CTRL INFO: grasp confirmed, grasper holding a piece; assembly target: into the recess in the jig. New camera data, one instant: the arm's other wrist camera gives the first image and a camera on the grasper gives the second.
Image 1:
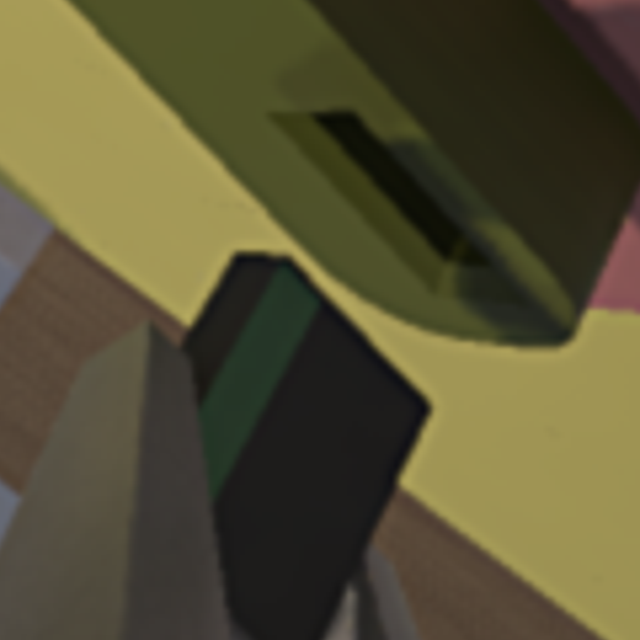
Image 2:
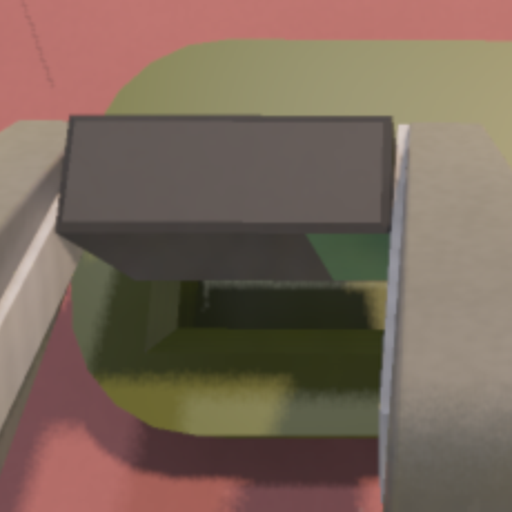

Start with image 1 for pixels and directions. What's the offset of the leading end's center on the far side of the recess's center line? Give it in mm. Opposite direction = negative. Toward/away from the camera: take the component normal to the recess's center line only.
1.9
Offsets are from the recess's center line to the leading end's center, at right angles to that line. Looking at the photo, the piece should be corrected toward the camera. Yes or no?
Yes
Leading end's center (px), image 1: (336, 324)
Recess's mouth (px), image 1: (396, 208)
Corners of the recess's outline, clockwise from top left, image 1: (292, 127), (353, 126), (501, 289), (436, 283)
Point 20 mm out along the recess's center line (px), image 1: (260, 461)
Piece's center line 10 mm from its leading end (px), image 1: (267, 455)
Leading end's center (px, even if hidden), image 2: (272, 233)
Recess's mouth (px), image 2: (302, 275)
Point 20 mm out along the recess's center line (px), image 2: (270, 230)
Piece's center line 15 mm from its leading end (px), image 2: (239, 190)
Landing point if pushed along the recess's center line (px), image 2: (286, 253)
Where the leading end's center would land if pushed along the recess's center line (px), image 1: (393, 218)
